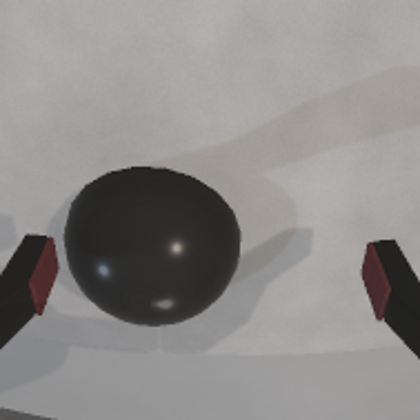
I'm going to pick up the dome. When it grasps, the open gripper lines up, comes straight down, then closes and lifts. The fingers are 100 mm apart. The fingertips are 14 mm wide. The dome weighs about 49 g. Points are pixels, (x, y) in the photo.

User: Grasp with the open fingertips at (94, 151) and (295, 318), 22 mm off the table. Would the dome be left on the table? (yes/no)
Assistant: yes
